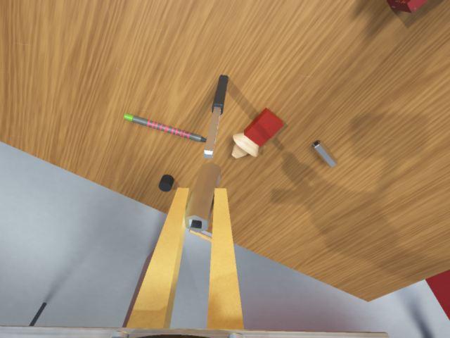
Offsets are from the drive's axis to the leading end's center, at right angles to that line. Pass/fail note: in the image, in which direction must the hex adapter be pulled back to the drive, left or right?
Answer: Left
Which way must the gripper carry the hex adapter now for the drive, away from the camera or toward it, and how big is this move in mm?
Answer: Toward the camera, 3.6 mm.
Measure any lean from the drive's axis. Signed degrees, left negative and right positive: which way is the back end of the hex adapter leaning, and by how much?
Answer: -4.3°
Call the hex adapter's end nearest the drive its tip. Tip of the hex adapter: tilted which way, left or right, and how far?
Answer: 4.3° to the right
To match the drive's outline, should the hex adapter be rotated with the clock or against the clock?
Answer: with
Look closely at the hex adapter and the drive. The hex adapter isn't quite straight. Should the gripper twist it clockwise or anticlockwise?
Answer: clockwise
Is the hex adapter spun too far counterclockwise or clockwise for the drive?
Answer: Counterclockwise
